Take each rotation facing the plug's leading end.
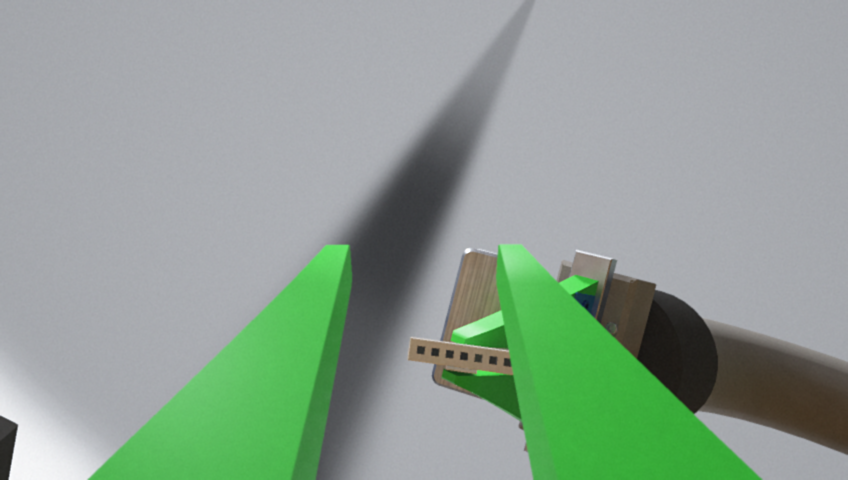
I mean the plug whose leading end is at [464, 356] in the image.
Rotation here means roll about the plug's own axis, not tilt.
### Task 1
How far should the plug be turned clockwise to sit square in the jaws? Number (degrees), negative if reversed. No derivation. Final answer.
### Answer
7
